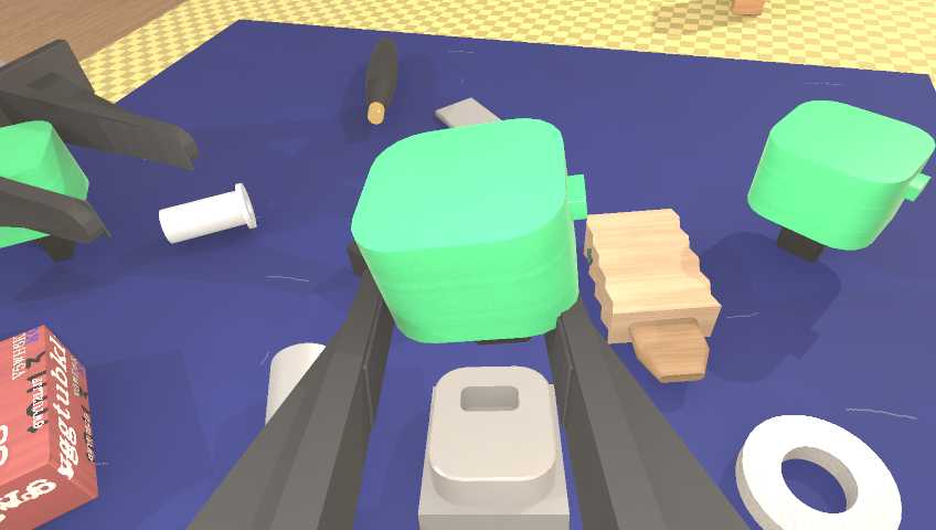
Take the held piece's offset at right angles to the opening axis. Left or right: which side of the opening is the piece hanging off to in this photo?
right

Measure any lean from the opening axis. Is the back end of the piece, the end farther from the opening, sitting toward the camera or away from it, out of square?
Toward the camera

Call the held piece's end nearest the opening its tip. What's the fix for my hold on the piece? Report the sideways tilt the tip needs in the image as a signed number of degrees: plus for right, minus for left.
-9.3°

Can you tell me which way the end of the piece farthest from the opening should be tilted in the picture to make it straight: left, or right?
Right

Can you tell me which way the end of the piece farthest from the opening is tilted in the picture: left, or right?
Left

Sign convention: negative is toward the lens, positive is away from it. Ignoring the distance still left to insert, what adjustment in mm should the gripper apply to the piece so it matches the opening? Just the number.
2.1

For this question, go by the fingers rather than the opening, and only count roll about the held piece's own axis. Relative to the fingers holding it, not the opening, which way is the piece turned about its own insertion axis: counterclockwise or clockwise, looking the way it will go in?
Clockwise

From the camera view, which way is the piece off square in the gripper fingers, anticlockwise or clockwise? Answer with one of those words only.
clockwise

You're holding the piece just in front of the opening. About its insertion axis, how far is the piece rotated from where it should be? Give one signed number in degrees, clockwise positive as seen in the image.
+4.6°

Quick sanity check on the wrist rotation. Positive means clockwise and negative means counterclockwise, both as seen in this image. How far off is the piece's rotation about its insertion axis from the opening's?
4.6°

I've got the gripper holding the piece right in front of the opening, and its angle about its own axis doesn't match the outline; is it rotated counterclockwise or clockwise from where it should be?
It's rotated 4.6° clockwise from where it should be.
